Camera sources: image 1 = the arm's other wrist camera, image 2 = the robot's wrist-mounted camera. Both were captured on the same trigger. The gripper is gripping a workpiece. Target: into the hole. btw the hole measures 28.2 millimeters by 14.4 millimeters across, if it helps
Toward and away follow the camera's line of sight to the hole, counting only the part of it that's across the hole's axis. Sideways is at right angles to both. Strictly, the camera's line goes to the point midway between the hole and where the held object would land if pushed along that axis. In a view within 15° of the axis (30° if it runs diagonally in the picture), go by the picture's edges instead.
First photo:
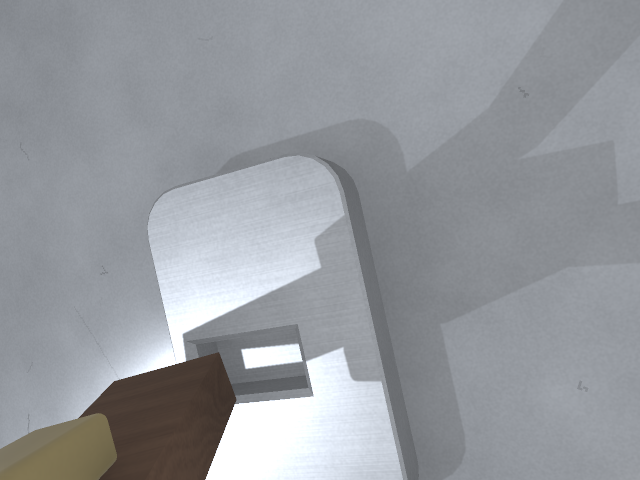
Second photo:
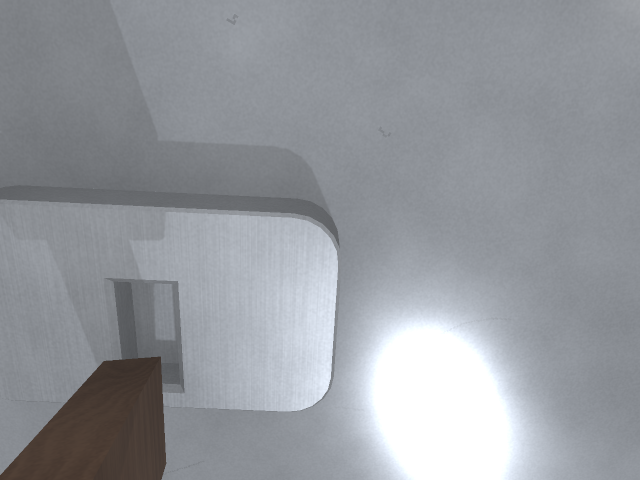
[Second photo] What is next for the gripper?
Swing the workpiece's tail end 17° further from the camera, pivoting on its leading end. Turn it 3° clockwise, as seen from its tail end. Shift the workpiece 7.7 mm to the left and 12.2 mm nearer to the camera. Then slide it straight in.
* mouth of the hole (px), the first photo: [247, 367]
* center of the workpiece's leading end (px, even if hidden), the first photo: [176, 388]
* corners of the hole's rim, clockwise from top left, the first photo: [192, 346], [293, 331], [306, 390], [204, 401]
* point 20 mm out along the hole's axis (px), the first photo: [201, 403]
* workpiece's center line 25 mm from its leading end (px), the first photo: [127, 462]
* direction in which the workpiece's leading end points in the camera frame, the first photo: [0.03, -0.19, 0.98]
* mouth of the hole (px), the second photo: [145, 338]
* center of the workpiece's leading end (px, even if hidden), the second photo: [136, 411]
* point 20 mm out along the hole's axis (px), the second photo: [107, 390]
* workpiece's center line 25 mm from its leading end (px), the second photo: [102, 476]
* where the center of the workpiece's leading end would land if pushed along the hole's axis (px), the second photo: [150, 388]
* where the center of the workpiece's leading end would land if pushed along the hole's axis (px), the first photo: [197, 374]
